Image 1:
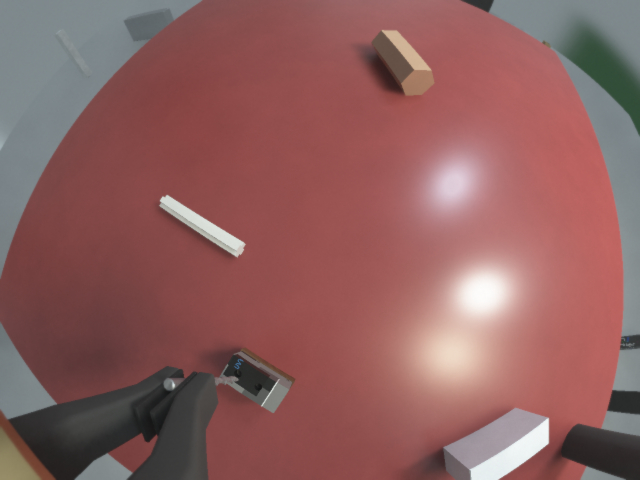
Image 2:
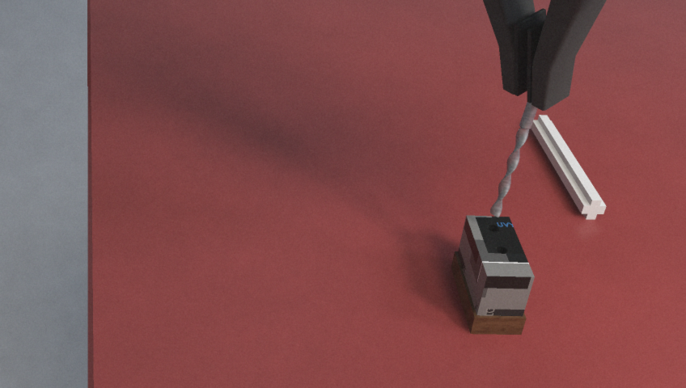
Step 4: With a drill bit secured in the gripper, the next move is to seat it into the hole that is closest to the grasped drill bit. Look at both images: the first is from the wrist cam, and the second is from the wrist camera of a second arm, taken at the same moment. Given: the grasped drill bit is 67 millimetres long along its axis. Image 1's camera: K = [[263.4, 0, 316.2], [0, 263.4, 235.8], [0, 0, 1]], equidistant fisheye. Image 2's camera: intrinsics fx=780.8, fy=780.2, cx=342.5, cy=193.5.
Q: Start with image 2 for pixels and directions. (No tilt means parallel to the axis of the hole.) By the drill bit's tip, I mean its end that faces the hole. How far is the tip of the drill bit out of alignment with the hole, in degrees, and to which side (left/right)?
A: 4 degrees, left
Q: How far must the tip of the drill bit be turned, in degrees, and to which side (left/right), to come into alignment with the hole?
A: 4 degrees, right
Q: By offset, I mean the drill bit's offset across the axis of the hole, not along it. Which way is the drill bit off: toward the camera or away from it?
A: Toward the camera, 1.9 mm.
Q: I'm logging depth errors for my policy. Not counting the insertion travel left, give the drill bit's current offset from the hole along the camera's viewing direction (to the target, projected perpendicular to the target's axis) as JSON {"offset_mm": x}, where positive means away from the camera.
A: {"offset_mm": -1.9}
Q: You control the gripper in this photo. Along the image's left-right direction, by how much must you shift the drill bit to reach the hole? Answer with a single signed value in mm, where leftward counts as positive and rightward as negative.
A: -0.8 mm
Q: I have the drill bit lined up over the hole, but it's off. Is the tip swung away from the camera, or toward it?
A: Toward the camera.
